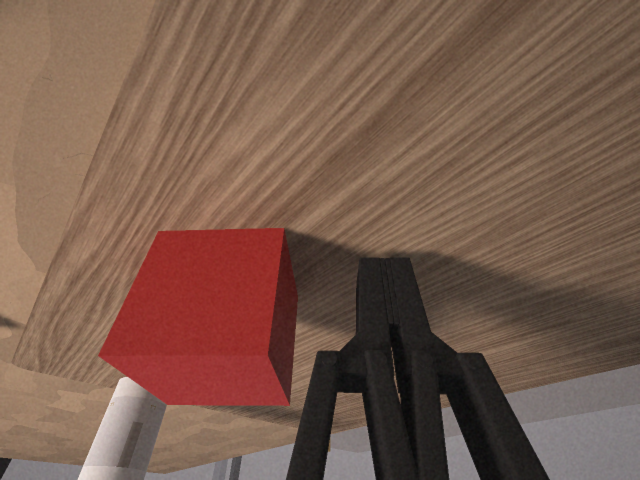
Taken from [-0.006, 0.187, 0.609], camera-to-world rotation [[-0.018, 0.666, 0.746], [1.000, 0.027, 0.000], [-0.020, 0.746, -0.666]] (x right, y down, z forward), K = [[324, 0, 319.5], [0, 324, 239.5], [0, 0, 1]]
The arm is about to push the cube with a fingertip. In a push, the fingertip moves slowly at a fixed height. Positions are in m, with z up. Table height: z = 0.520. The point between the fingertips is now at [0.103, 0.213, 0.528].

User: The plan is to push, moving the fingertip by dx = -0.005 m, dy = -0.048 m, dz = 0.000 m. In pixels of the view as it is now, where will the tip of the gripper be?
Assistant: [265, 260]

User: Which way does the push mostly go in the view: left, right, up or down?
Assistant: left

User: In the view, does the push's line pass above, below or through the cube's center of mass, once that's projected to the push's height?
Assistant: Above it

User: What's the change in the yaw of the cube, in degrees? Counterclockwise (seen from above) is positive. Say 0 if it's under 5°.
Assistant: 15
